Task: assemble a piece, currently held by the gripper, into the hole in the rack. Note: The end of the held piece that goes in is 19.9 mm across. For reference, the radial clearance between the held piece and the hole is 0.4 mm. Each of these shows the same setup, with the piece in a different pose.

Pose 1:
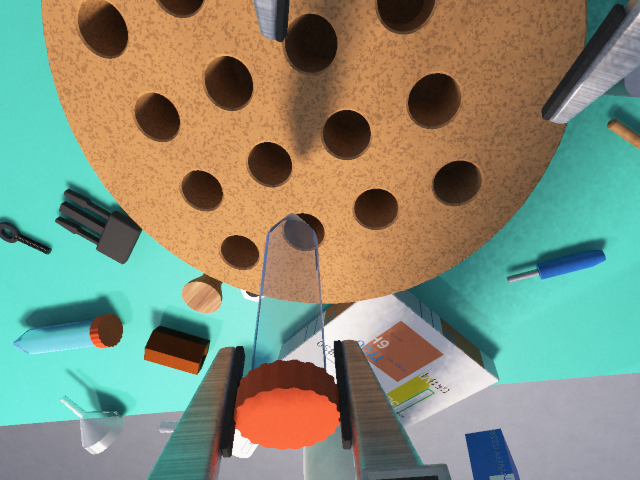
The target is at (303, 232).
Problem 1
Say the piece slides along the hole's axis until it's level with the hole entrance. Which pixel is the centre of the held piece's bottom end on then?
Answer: (300, 196)

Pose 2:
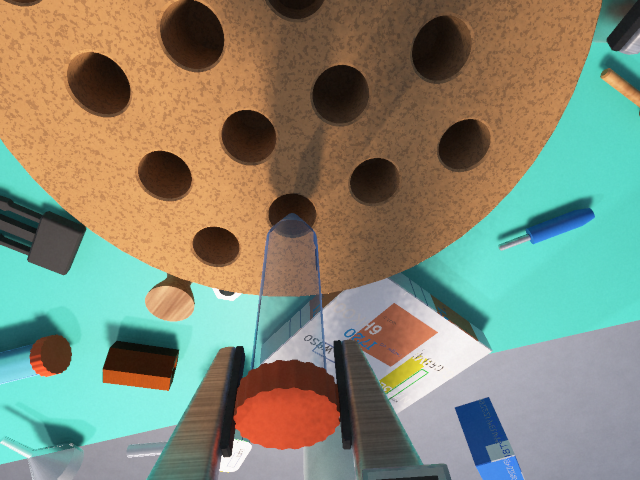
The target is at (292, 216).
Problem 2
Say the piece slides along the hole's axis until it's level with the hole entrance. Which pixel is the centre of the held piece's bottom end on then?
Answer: (292, 216)

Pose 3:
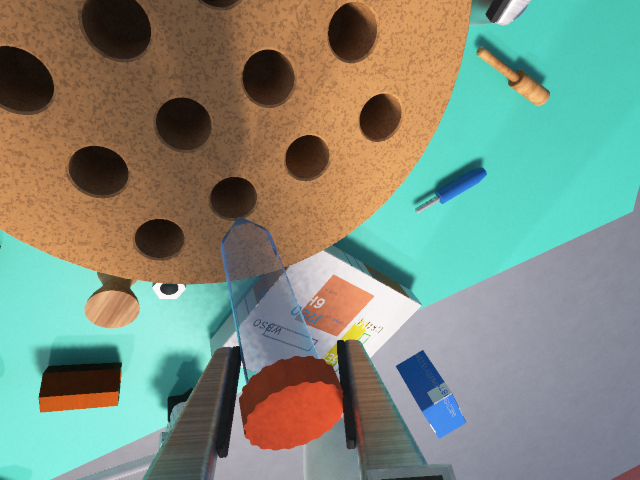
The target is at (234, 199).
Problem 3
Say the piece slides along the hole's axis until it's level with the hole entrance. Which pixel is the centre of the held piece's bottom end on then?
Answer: (235, 204)

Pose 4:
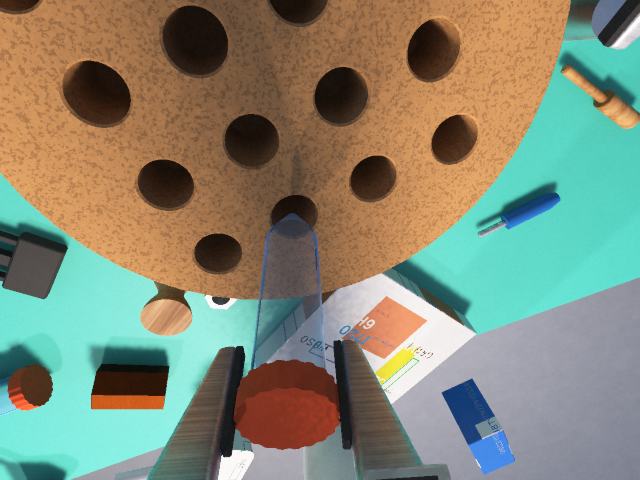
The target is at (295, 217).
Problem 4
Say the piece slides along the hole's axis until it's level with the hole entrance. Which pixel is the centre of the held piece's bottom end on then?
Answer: (291, 214)

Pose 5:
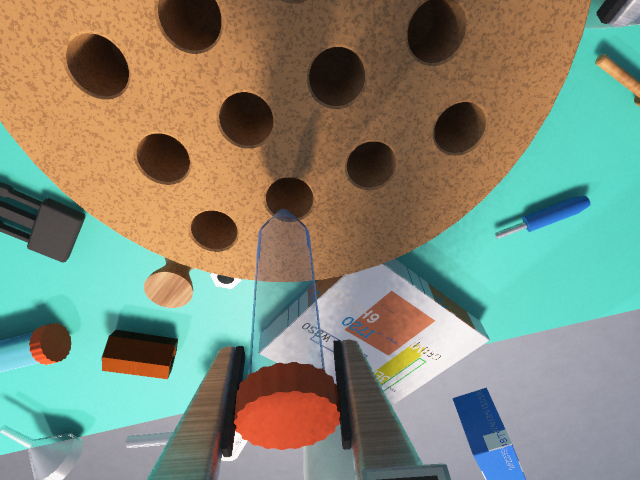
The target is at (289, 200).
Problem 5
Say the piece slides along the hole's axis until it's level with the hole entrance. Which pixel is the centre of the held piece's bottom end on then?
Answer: (283, 205)

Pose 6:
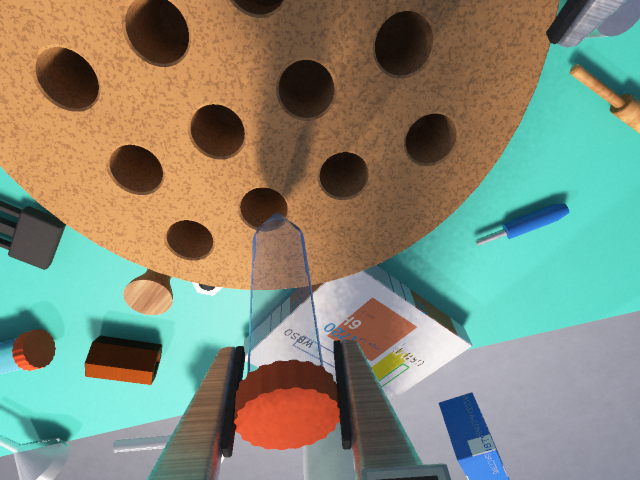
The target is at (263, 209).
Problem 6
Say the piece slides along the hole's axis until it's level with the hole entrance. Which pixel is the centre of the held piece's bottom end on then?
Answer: (277, 210)

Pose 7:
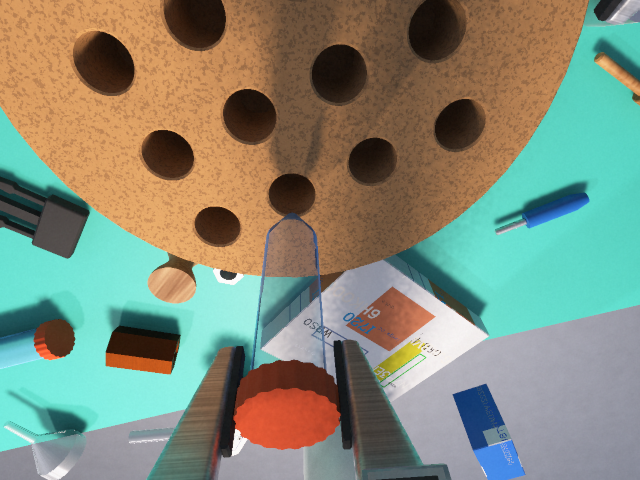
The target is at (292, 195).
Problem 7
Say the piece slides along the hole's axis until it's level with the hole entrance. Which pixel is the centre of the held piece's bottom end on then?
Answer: (292, 206)

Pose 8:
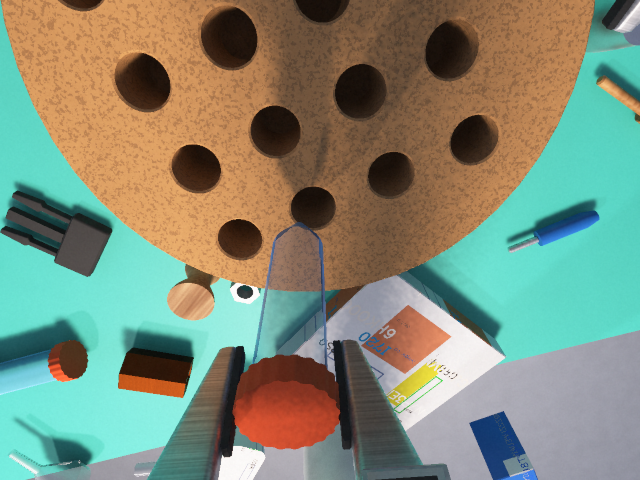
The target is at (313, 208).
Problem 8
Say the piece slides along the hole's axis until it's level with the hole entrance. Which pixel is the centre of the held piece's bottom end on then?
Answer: (299, 215)
